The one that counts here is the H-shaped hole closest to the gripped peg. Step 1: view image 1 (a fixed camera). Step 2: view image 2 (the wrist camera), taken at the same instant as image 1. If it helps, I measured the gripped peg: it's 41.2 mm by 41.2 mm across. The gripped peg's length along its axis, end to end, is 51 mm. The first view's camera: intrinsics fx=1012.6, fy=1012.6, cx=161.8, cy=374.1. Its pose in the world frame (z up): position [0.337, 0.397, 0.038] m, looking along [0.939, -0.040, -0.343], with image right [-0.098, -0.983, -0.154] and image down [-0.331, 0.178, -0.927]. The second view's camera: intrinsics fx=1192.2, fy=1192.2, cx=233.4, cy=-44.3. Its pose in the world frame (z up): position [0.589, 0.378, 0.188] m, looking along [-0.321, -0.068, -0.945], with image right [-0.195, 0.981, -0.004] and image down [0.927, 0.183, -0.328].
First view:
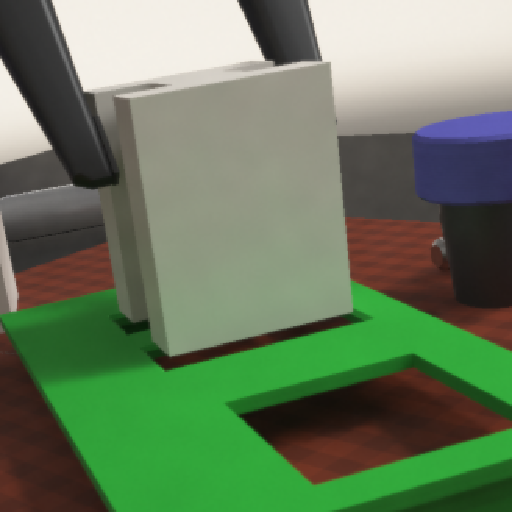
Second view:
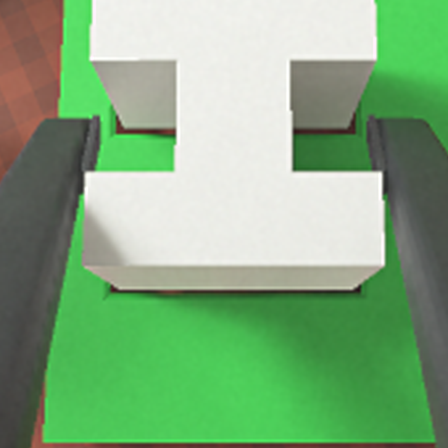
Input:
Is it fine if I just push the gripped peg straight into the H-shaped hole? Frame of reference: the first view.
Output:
Yes. It's lined up and straight, so slide it straight in.
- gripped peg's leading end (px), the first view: [228, 310]
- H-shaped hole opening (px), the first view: [231, 317]
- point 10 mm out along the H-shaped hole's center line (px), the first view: [225, 274]
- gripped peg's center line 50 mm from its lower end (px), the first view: [198, 83]
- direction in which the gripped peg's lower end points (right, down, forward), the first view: [0.15, 0.93, 0.34]
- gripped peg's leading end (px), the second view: [235, 172]
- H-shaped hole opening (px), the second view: [235, 166]
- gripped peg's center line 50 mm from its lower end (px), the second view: [233, 117]
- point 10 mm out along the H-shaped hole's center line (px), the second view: [235, 157]
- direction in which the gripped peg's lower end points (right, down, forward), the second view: [0.01, 0.33, 0.94]
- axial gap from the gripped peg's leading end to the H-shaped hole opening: 1.2 mm
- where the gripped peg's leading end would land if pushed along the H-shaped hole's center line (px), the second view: [235, 173]
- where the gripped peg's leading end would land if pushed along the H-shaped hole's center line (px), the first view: [229, 316]

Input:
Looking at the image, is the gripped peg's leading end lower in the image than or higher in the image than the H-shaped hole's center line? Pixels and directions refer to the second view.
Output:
lower

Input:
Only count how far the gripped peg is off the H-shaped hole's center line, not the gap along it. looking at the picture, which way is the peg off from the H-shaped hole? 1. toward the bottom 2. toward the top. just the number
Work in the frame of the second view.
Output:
1
